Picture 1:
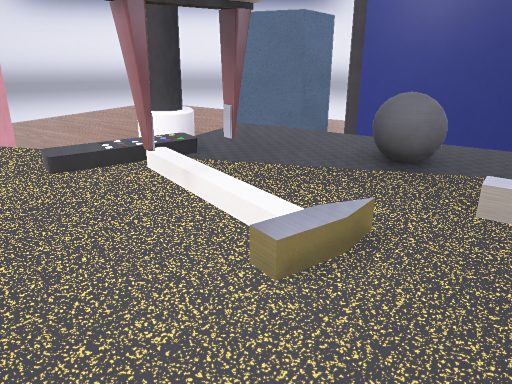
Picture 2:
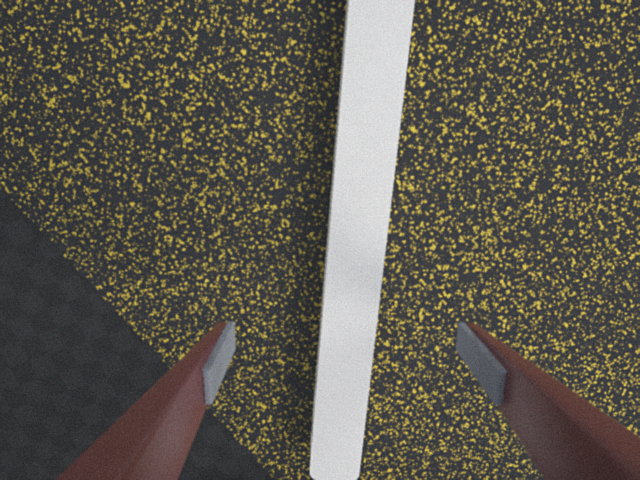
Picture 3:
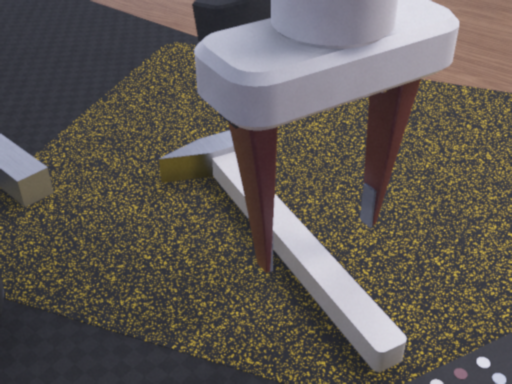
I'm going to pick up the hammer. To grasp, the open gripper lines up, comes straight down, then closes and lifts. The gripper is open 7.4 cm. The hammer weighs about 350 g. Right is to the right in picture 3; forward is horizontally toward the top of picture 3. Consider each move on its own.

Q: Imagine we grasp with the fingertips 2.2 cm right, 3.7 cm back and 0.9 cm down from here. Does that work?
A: No

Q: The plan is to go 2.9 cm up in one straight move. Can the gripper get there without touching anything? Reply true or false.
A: true

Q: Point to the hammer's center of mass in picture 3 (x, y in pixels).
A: (230, 163)

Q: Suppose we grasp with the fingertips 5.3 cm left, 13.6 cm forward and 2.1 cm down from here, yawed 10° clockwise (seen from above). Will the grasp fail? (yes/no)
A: yes

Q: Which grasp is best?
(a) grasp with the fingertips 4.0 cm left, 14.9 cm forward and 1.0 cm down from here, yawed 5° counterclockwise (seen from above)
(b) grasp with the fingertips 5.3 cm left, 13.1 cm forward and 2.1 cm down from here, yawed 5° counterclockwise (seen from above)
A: (b)

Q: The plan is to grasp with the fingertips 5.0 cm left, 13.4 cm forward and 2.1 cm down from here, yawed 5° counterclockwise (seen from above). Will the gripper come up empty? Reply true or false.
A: false
